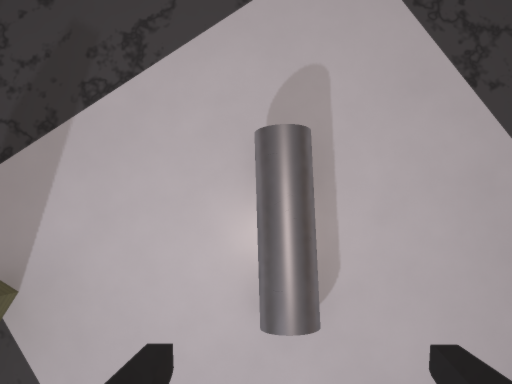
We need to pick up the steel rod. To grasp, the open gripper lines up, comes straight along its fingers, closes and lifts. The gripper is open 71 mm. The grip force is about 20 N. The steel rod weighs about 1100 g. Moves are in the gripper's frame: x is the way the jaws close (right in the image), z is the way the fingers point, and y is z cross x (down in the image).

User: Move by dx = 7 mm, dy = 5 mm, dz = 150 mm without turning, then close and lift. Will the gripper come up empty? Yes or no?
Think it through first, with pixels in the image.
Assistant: Open fingertips: [236, 235] and [340, 234]
Their height above the table: 6 mm
Way in: clear.
The fingers overlap it by 33 mm from their tips.
Width at the pads: 37 mm
Once gripped, the pads press on it head-on.
Weight: about 1100 g
Center of mass: [286, 227]
The pads can hold that.
Answer: No

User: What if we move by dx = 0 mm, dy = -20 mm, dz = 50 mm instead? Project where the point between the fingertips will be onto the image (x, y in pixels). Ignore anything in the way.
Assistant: [288, 237]

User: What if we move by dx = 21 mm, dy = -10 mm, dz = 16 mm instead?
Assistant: [361, 297]
